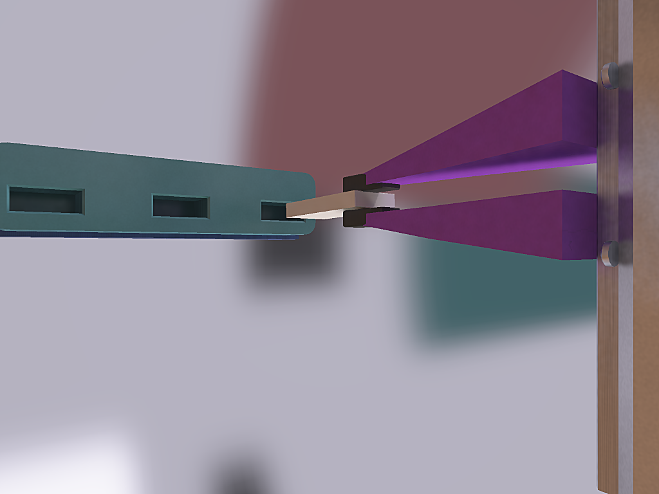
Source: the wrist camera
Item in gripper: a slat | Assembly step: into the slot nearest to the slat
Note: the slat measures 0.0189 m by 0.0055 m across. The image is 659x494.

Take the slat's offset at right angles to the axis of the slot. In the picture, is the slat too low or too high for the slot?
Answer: It's too low in the picture.
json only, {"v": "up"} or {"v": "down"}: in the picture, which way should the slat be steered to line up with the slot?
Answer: {"v": "up"}
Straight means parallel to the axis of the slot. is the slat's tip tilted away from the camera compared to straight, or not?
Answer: no
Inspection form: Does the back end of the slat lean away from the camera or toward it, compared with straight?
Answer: The back end leans 4° away from the camera.
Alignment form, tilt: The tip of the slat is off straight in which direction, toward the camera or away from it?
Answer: The tip is off straight by 4° toward the camera.
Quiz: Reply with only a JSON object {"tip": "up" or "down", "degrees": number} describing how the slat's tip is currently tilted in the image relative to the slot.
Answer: {"tip": "down", "degrees": 2}
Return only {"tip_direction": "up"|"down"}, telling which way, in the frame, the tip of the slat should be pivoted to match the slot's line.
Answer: {"tip_direction": "up"}
